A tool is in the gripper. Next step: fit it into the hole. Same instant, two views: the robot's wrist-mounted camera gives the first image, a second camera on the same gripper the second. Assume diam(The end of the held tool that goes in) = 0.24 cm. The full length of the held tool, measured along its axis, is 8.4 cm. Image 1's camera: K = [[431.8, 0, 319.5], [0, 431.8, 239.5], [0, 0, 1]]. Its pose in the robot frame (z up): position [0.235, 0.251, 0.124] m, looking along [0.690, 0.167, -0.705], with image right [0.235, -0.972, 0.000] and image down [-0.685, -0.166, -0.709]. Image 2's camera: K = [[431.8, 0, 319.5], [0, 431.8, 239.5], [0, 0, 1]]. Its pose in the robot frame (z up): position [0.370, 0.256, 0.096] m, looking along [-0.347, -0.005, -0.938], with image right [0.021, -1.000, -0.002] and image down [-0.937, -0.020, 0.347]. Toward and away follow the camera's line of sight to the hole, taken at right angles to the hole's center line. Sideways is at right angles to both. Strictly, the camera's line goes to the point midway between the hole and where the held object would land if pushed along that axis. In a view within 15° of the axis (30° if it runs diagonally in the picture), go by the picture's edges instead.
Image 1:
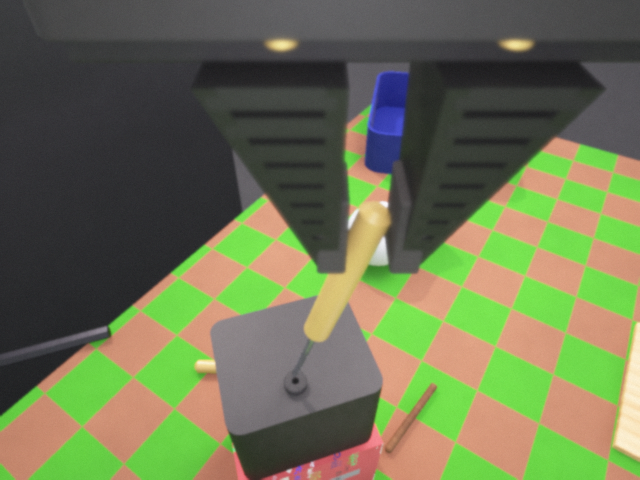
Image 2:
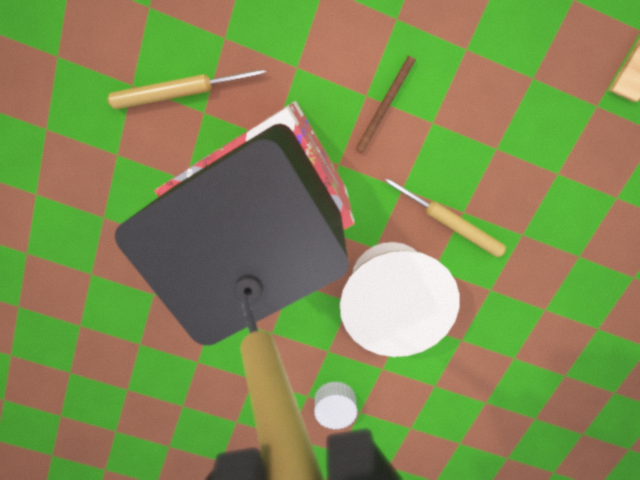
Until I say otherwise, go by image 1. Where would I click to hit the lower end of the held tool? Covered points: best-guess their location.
x=292, y=377
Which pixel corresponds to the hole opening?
x=295, y=380
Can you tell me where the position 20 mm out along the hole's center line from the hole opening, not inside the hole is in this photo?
x=293, y=352
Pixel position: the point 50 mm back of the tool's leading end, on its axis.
x=334, y=295
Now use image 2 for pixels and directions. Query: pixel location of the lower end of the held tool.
x=243, y=295
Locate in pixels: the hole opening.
x=247, y=291
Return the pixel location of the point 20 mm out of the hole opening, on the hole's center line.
x=236, y=325
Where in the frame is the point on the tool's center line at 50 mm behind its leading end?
x=270, y=392
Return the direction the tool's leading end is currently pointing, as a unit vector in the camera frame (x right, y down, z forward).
[-0.27, -0.27, 0.92]
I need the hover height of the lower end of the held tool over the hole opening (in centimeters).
0.27 cm
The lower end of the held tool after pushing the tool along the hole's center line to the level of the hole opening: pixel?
x=245, y=291
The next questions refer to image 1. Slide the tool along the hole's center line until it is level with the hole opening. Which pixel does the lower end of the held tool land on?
x=293, y=380
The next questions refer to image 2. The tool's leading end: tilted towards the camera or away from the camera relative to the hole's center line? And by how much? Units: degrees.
Away, 9°
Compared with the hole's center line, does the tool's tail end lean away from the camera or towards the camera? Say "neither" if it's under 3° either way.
Towards
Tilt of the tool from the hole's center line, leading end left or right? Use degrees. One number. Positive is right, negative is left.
-13
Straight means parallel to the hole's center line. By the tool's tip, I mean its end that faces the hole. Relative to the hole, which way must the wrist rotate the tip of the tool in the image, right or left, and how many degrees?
Right, 13 degrees
